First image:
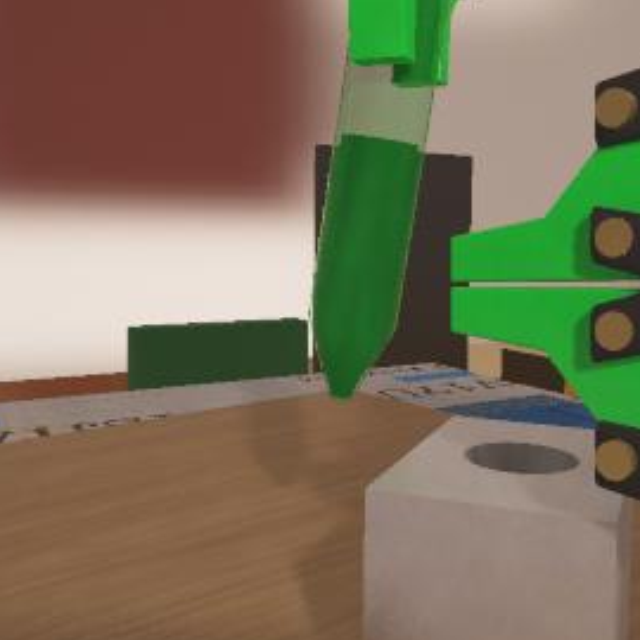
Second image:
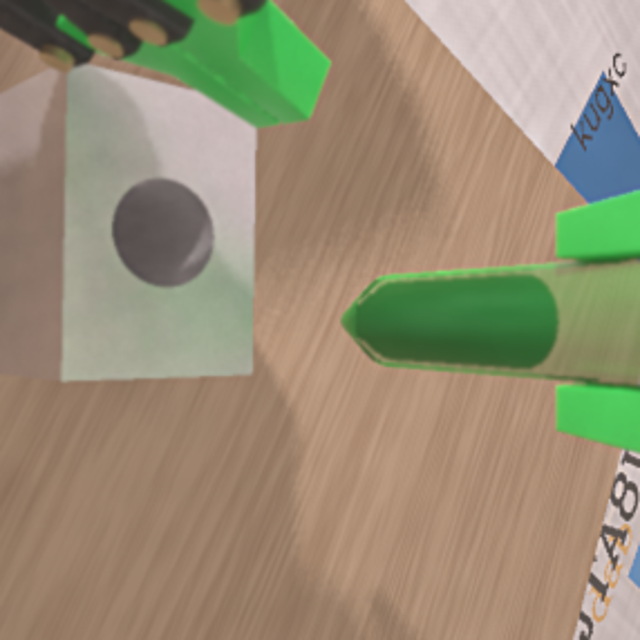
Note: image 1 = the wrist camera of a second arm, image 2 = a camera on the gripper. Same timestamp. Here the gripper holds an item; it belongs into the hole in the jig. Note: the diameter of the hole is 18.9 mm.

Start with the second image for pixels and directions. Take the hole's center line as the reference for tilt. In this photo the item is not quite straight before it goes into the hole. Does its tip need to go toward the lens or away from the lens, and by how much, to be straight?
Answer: Toward the lens, 8°
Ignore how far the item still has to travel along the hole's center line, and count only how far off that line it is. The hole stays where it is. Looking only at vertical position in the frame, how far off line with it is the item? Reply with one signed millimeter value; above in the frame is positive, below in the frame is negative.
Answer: -18.4 mm
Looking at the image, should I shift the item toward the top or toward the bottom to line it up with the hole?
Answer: Shift it toward the top of the image.
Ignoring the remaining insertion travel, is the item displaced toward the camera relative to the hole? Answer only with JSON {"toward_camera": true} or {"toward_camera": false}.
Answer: {"toward_camera": false}
